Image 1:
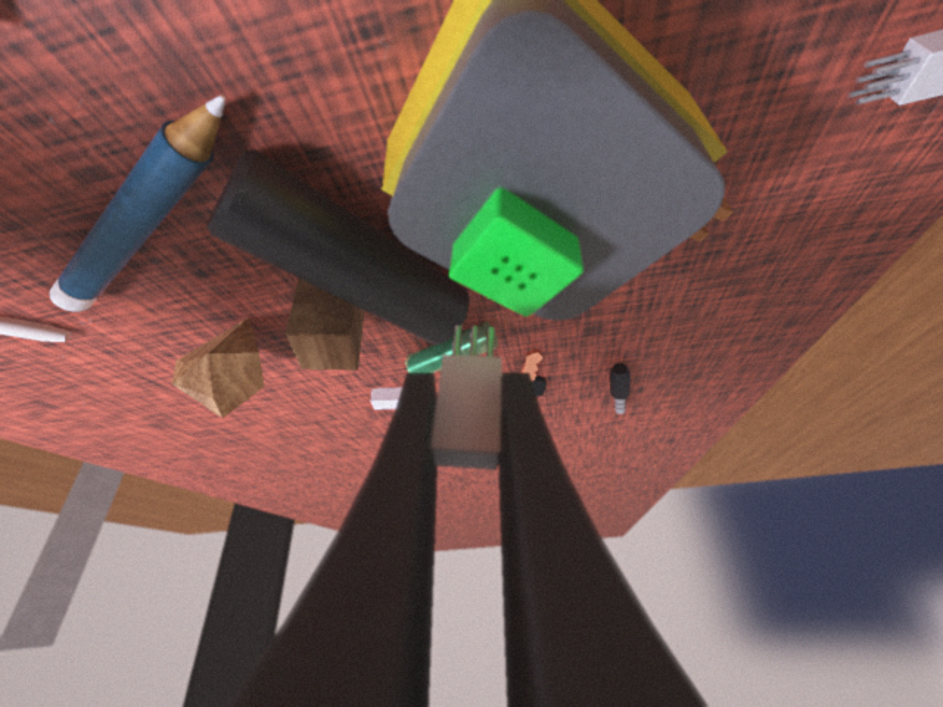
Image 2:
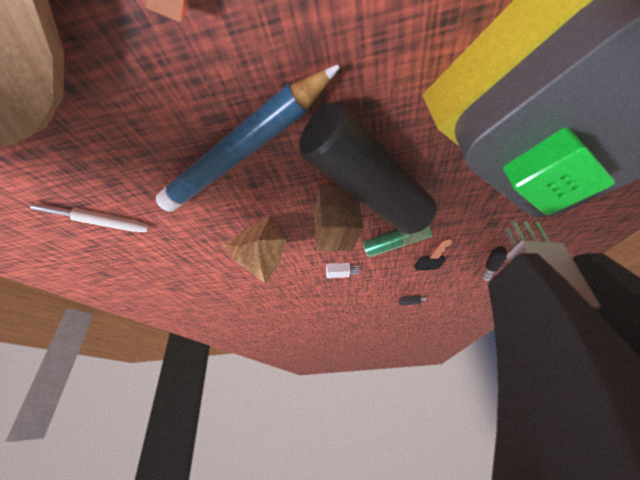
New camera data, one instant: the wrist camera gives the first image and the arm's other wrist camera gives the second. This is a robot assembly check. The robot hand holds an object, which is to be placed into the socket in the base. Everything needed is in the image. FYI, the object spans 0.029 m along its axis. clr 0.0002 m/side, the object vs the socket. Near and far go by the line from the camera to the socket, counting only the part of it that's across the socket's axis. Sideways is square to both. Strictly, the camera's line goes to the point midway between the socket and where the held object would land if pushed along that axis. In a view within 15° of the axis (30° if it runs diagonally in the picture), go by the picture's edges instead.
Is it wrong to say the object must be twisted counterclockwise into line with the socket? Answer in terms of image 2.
Yes

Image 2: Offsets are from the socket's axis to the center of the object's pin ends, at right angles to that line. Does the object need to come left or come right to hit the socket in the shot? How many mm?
Right, 14 mm

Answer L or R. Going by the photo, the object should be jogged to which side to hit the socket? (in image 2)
R

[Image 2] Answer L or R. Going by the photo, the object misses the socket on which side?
L

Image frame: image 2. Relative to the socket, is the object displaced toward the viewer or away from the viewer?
Away from the viewer

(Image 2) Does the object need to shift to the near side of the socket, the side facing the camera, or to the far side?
near
